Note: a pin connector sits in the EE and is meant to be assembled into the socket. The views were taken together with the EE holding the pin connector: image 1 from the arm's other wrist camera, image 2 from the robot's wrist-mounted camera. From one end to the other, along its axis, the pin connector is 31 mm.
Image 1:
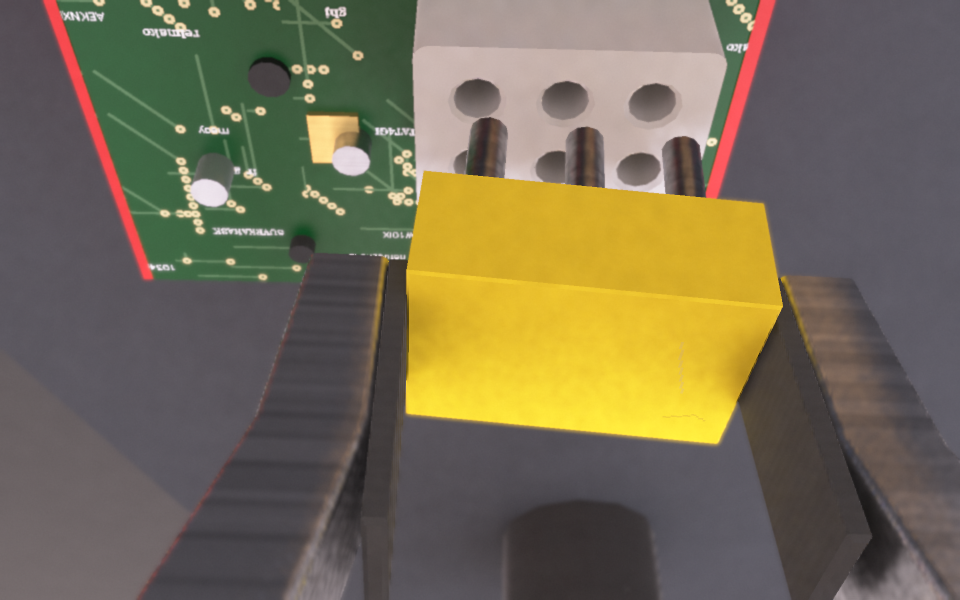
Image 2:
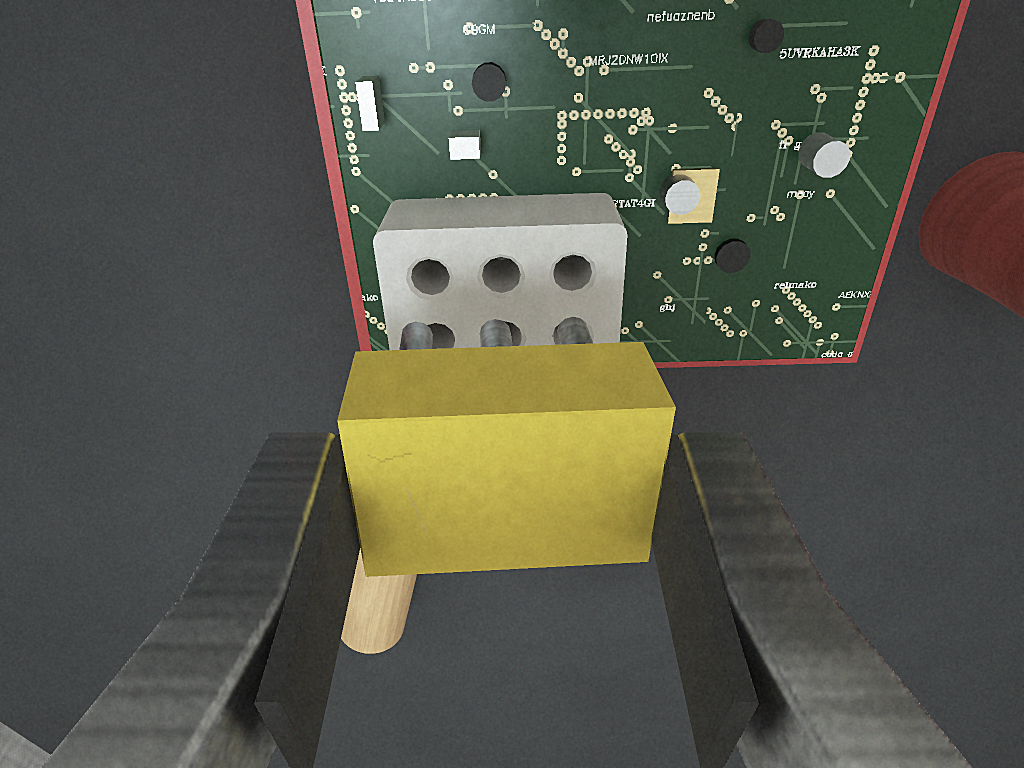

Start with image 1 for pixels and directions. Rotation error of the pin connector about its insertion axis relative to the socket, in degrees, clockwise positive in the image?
+2

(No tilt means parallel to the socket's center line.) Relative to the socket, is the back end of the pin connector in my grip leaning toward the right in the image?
No

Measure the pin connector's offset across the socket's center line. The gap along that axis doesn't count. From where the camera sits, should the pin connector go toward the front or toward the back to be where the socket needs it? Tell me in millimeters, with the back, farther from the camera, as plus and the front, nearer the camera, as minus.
+3.5 mm

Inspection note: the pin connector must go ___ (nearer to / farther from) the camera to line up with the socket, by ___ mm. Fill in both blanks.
Farther from, 3.5 mm

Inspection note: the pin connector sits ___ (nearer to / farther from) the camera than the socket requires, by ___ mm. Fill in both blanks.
Nearer to, 3.5 mm

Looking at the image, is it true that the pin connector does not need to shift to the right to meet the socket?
Yes

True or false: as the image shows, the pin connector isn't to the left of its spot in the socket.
True

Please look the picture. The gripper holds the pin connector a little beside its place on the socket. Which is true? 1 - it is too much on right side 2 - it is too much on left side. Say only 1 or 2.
1
